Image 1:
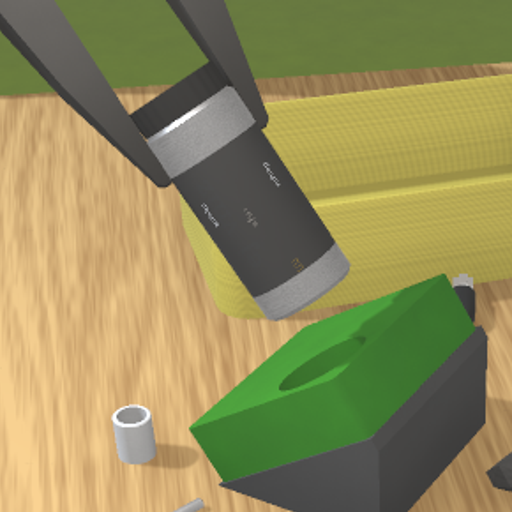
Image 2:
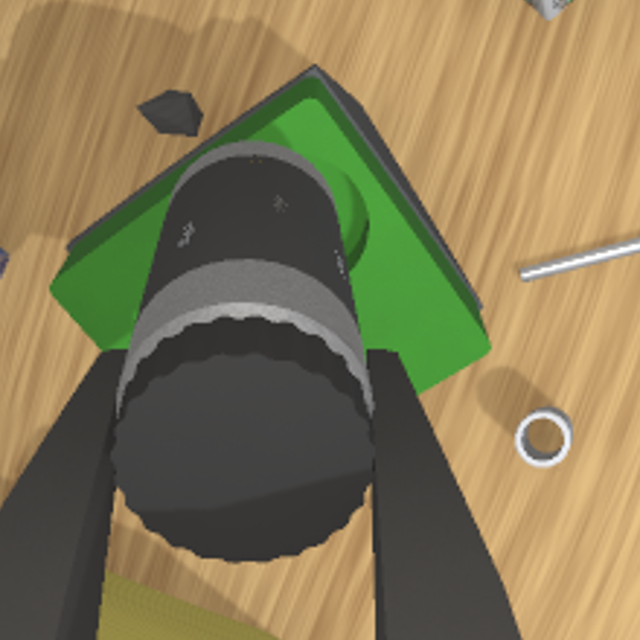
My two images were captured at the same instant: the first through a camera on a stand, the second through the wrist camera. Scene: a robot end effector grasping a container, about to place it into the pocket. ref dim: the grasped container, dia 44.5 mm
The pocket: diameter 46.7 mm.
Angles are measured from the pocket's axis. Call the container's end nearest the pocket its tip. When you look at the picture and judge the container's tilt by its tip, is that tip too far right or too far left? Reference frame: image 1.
The tip is too far right.
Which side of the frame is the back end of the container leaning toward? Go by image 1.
Left
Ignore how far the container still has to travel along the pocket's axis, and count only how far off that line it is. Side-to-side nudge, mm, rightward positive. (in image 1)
-11.8 mm
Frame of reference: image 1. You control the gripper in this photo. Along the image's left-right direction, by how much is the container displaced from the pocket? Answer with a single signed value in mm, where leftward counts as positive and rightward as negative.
-11.8 mm
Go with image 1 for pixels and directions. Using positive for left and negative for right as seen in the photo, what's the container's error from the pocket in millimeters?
-11.8 mm
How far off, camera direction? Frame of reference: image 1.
12.5 mm too close to the camera.
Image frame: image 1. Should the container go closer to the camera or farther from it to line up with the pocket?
Farther
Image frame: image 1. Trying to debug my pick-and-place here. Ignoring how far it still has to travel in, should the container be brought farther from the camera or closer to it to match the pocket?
Farther
